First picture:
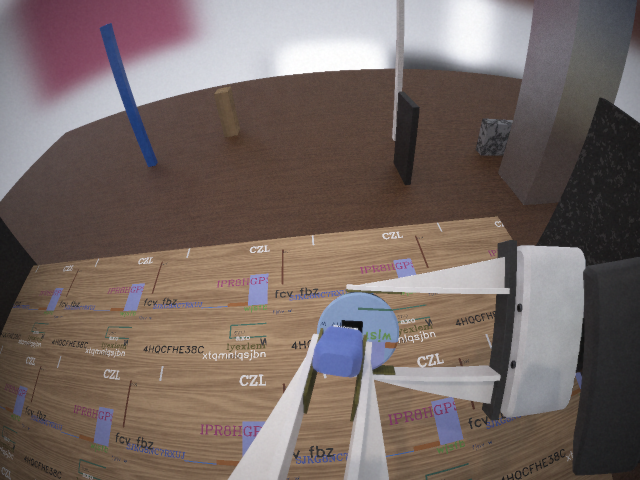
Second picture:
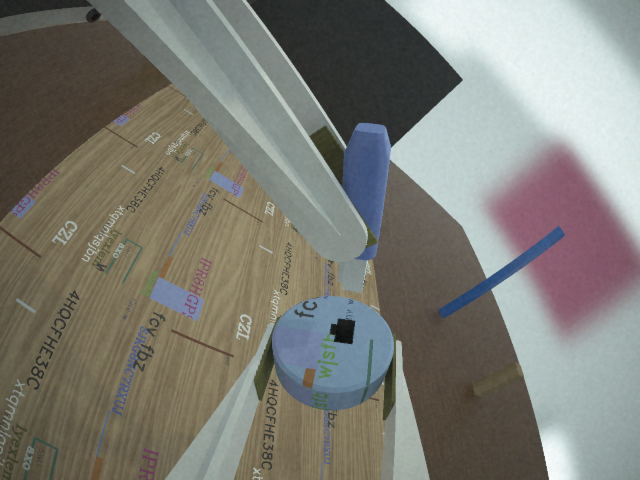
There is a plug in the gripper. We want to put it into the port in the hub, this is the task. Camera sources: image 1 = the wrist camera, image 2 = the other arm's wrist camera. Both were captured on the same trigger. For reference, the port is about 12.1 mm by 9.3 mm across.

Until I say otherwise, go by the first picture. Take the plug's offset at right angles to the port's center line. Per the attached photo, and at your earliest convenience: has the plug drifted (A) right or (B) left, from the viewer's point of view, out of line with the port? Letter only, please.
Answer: B

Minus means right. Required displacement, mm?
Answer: -2.4 mm

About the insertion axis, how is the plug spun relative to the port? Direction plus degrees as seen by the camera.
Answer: CW 5°

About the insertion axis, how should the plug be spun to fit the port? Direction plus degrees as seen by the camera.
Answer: CCW 5°

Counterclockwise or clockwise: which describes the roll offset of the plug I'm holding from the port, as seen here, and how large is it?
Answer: Clockwise, 5°.

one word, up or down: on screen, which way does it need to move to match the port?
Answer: down

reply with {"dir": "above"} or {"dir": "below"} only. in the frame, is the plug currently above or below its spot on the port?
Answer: {"dir": "above"}

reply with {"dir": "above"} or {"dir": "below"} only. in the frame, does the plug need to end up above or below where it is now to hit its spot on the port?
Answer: {"dir": "below"}
